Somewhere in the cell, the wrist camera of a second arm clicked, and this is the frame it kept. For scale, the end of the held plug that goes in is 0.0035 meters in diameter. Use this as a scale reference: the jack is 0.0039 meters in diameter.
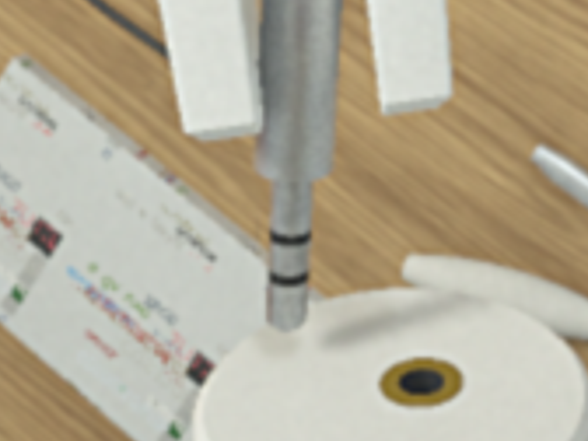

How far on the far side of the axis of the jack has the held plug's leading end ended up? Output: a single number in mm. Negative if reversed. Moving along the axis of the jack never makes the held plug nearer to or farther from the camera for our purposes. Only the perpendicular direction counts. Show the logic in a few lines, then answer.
Tip at [285, 324], jack at [421, 382]
Gap along the axis ≈ 2.8 mm
Pushed straight in, it lands at [287, 355]
Its miss has a component of 37.7 px farther from the camera
Scale that way ≈ 6.97 px/mm
Offset = 37.7 / 6.97 = 5.4 mm
Answer: 5.4

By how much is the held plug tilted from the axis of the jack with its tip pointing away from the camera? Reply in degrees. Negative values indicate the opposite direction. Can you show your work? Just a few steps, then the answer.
Tip at [285, 324]
20 mm back along its center line: [297, 95]
If it were straight, that would be at [273, 98]
The difference has a component of 2.7 px farther from the camera
At about 4.78 px/mm, that's 2.7 / 4.78 = 0.6 mm
Its tail end leans asin(0.6 / 20) = 2° that way, so its tip points closer to the camera
Answer: -2

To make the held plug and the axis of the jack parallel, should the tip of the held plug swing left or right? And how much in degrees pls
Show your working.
Tip at [285, 324]
20 mm back along its center line: [297, 95]
If it were straight, that would be at [273, 98]
The difference has a component of 23.1 px right
At about 12.13 px/mm, that's 23.1 / 12.13 = 1.9 mm
Its tail end leans asin(1.9 / 20) = 5° that way, so its tip points left
Answer: right, 5 degrees
